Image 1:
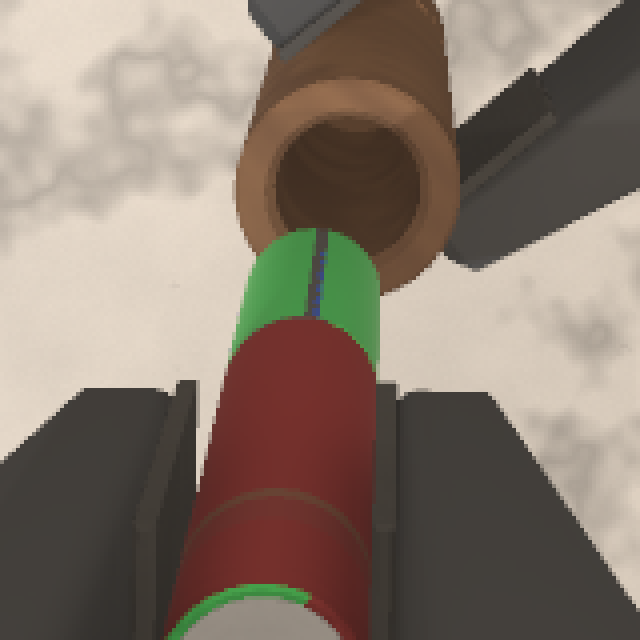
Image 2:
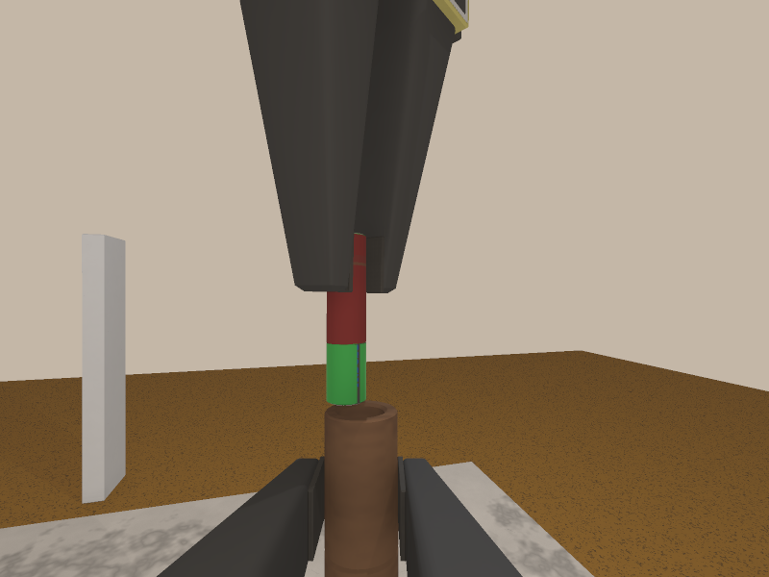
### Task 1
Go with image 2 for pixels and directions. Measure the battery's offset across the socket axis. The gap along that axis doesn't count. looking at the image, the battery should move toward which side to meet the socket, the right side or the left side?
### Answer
the right side
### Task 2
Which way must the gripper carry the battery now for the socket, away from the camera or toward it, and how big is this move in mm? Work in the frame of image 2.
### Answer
Toward the camera, 7.3 mm.
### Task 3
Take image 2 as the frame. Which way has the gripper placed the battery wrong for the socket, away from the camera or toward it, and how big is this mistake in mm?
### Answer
Away from the camera, 7.3 mm.
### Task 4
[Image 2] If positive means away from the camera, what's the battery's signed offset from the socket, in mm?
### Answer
+7.3 mm
